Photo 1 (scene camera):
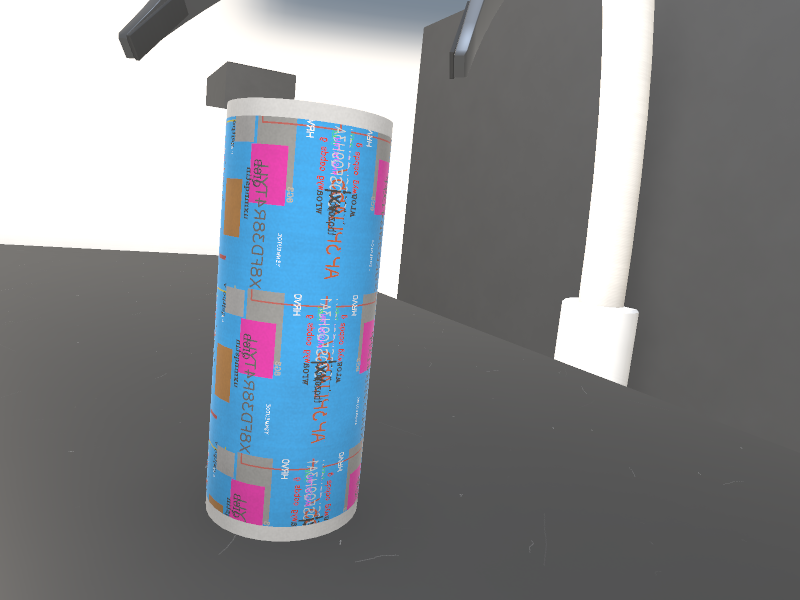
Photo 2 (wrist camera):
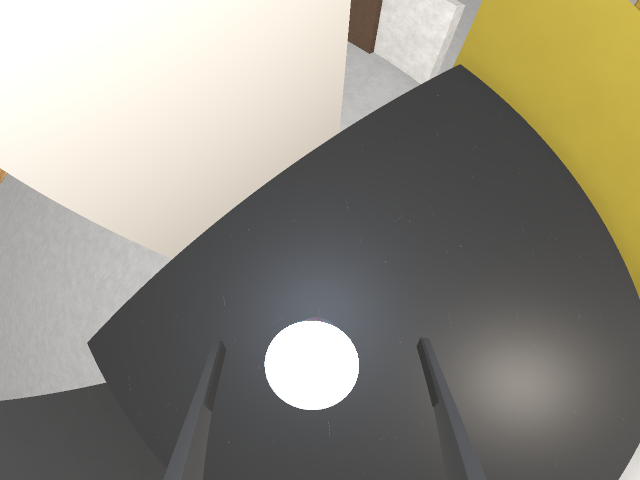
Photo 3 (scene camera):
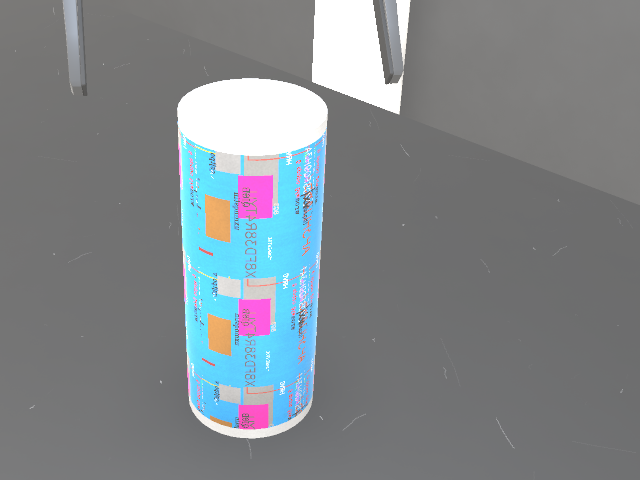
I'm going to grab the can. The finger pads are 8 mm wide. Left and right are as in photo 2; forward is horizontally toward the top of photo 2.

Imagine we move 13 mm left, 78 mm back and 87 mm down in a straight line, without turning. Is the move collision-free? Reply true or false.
true
